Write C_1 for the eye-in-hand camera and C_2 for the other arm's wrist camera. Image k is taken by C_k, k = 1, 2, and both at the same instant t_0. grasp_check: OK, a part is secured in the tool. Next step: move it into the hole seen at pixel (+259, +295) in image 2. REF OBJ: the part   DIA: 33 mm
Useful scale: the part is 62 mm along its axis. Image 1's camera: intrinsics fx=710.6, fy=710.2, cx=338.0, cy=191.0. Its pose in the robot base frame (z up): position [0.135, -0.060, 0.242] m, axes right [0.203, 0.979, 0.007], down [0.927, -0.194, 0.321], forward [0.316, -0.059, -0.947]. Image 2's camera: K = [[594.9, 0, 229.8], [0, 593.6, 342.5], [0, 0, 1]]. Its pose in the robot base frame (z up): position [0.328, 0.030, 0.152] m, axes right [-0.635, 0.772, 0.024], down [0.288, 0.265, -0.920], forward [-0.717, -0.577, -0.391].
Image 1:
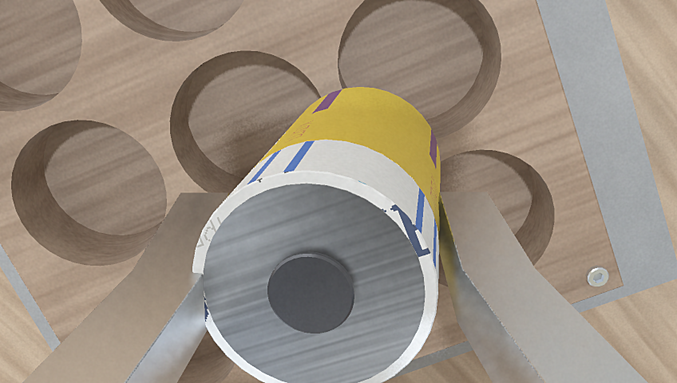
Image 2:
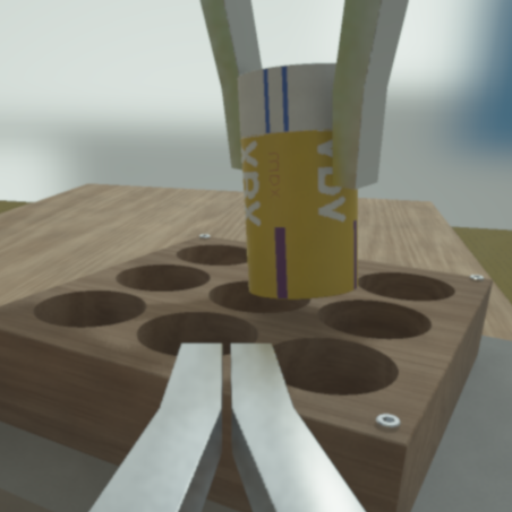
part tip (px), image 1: (361, 163)
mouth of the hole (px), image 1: (249, 130)
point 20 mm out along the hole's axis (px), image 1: (238, 155)
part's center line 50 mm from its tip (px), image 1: (325, 257)
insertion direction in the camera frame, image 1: [-0.01, -0.32, 0.95]
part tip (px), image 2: (302, 288)
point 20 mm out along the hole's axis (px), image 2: (262, 238)
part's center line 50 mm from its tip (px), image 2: (297, 114)
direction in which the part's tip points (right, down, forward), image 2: [0.06, 0.96, 0.28]
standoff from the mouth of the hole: 10.1 mm
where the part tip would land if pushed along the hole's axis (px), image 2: (300, 319)
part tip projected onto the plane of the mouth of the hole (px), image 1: (360, 151)
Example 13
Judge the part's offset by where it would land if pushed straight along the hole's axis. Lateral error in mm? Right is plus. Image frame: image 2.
13.9 mm
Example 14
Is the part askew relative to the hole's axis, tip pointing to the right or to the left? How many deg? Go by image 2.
right, 6°
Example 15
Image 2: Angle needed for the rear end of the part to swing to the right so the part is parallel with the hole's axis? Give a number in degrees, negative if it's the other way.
+6
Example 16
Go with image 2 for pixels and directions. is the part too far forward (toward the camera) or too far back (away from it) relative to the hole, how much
too far forward, 21.1 mm
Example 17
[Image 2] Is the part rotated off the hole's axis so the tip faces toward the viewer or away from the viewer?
toward
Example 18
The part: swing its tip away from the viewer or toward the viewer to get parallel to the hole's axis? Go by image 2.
away
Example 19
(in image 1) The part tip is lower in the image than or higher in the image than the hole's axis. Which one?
lower
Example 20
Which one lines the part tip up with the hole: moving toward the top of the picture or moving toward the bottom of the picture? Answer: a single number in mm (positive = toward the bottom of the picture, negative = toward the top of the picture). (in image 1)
-4.7
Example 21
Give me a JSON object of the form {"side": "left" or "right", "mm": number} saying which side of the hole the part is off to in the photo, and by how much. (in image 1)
{"side": "right", "mm": 24.8}
